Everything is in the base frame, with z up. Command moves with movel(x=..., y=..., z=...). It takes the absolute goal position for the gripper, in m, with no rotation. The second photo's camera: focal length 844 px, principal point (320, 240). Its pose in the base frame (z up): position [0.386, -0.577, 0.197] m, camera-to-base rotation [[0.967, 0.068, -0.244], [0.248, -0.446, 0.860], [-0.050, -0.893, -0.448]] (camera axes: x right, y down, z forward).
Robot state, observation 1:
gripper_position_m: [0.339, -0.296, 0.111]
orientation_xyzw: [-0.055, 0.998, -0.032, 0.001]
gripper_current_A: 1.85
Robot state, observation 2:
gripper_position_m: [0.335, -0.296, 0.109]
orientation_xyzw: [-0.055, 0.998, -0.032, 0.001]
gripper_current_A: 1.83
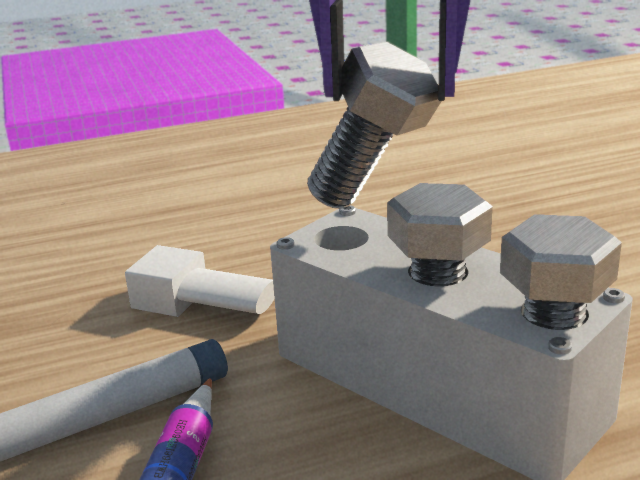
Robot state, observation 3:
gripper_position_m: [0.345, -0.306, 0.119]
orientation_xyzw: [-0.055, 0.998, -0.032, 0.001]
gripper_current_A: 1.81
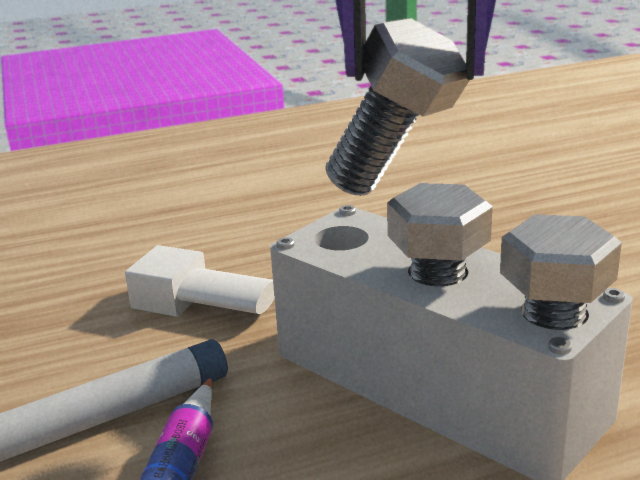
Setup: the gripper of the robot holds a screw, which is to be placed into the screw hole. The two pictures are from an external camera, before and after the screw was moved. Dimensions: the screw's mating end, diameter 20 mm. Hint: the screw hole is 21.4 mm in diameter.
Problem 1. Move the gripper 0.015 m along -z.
movel(x=0.345, y=-0.306, z=0.104)
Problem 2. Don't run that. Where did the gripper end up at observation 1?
[0.339, -0.296, 0.111]
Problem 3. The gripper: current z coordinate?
0.119
